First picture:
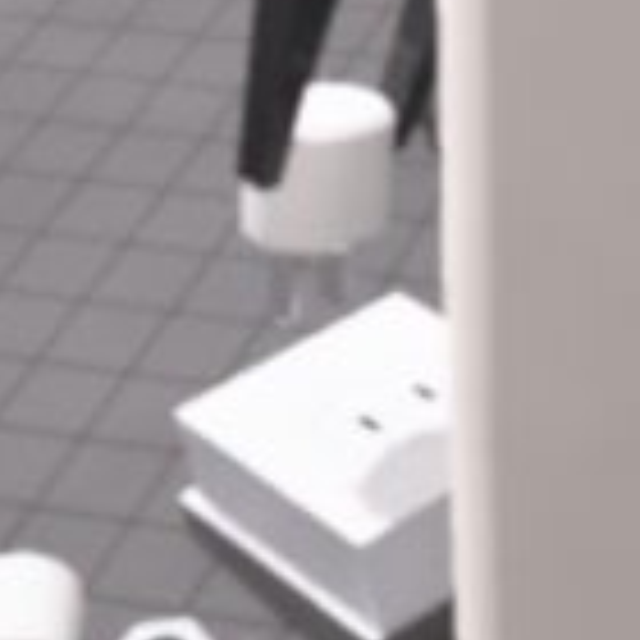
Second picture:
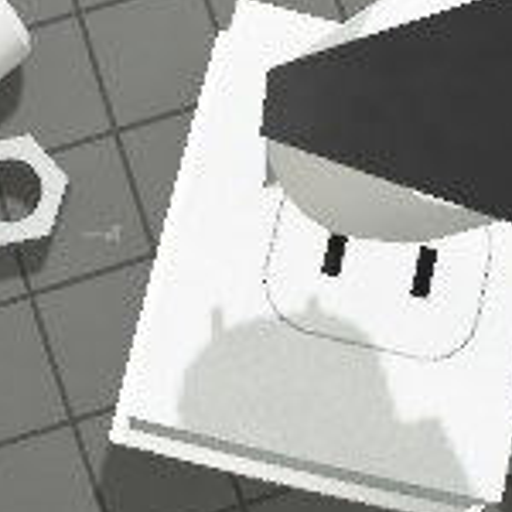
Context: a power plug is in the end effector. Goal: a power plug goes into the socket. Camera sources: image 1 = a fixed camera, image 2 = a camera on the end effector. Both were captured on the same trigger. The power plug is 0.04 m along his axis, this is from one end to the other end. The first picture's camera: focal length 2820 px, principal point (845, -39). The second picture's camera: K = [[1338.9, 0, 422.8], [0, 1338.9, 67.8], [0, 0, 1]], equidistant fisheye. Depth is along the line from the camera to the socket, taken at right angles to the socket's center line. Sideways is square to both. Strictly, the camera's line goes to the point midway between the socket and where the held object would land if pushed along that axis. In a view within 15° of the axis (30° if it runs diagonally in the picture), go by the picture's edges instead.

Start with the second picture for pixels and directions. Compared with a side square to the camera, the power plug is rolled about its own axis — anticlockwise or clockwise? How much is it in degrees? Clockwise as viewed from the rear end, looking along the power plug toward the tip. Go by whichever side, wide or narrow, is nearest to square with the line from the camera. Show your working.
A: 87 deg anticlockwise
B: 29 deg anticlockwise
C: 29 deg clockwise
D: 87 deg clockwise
Across its tip, its midline runs from (318, 195) to (319, 143)
Square to the camera, that would run from (330, 193) to (308, 144)
So it's rolled about 29° clockwise
Final answer: C
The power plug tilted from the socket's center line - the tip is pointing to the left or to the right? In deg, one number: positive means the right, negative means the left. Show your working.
Tip at (319, 169)
10 mm back along its center line: (354, 152)
If it were straight, that would be at (330, 143)
The difference has a component of 25.2 px to the right
At about 8.98 px/mm, that's 25.2 / 8.98 = 2.8 mm
Its rear end leans asin(2.8 / 10) = 16° that way, so its tip points to the left
Final answer: -16
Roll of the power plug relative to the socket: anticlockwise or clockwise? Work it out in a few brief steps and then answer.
Across its tip, its midline runs from (318, 195) to (319, 143)
Matched to the socket, that would run from (313, 194) to (325, 144)
So it's rolled about 13° anticlockwise
Final answer: Anticlockwise
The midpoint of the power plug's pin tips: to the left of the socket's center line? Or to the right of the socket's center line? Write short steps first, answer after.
Tip at (319, 169), socket at (380, 261)
Gap along the axis ≈ 27.7 mm
Pushed straight in, it lands at (293, 226)
Its miss has a component of 92.6 px to the left
Scale that way ≈ 7.26 px/mm
Offset = 92.6 / 7.26 = 12.8 mm
Final answer: Left
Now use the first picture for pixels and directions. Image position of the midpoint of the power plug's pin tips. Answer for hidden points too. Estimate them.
(306, 311)
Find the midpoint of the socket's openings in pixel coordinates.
(396, 407)
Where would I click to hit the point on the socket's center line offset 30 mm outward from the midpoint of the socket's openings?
(368, 273)
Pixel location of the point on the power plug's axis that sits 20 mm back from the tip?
(314, 208)
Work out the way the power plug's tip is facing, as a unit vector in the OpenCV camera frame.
[-0.12, 0.96, 0.26]
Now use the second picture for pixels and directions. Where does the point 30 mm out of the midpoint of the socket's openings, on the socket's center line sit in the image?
(424, 205)
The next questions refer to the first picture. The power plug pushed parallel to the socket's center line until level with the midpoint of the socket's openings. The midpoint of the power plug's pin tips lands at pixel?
(334, 435)
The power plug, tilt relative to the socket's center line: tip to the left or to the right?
Left
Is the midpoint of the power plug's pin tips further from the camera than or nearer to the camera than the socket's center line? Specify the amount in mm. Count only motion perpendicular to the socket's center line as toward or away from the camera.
4.3 mm nearer
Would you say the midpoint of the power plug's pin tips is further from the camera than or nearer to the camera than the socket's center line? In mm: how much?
4.3 mm nearer
